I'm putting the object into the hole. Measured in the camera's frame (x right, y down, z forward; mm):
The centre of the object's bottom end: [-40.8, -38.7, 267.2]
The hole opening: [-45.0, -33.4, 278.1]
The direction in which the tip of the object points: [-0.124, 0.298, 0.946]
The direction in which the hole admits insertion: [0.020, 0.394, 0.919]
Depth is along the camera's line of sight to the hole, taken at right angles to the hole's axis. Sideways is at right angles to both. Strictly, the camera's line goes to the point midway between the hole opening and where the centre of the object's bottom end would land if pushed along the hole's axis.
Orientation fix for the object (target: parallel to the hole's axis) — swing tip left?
no

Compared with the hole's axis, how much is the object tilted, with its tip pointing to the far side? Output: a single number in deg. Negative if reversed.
8

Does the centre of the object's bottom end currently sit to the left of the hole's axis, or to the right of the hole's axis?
right
